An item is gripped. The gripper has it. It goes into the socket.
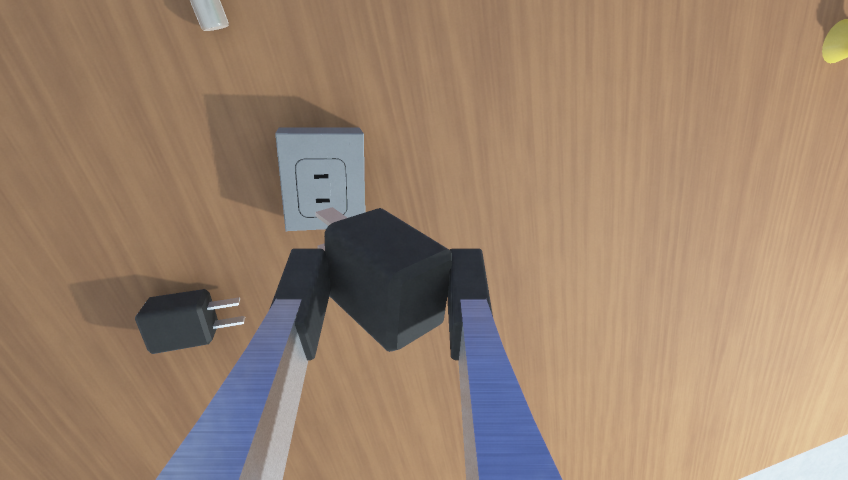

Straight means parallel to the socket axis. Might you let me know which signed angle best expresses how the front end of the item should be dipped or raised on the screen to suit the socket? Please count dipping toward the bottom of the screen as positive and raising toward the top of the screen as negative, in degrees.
+8.9°
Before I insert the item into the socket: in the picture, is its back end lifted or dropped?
Dropped
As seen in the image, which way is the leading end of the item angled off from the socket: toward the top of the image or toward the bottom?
top
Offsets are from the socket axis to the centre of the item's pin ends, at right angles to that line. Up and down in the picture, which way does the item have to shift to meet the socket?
Down
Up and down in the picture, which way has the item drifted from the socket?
Up
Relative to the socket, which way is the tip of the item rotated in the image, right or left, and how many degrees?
Left, 29.2 degrees
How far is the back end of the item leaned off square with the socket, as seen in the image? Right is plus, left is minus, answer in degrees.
29.2°
